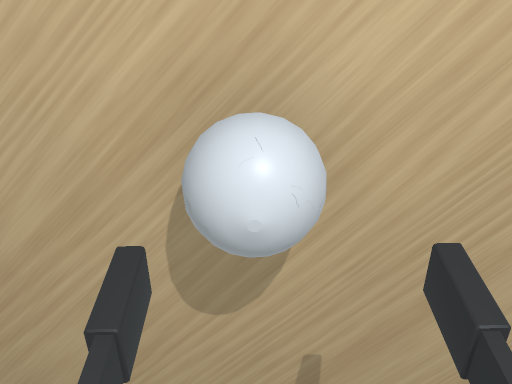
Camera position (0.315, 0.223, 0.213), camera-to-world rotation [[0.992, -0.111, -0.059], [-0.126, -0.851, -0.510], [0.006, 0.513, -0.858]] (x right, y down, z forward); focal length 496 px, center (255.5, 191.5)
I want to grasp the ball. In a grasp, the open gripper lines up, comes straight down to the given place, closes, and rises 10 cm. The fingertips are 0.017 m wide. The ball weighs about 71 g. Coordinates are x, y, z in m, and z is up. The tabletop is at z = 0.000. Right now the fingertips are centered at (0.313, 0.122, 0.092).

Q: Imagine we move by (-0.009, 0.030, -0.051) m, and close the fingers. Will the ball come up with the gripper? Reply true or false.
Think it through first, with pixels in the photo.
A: Open fingertips: (130, 121) and (364, 119)
Their height above the table: 0.041 m
Way in: clear.
The fingers overlap it by 0.006 m from their tips.
They meet a corner or a slope.
That's too steep for friction to hold.
Answer: false

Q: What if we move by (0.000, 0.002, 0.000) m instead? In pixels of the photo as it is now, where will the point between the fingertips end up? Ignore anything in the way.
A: (287, 263)

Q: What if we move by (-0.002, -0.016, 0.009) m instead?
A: (287, 328)

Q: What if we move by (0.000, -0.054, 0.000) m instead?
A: (301, 383)

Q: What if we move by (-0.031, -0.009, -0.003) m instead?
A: (198, 292)

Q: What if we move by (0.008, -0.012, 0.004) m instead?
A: (316, 305)

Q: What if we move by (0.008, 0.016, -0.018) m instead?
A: (305, 194)

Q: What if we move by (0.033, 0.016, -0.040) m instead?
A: (368, 155)
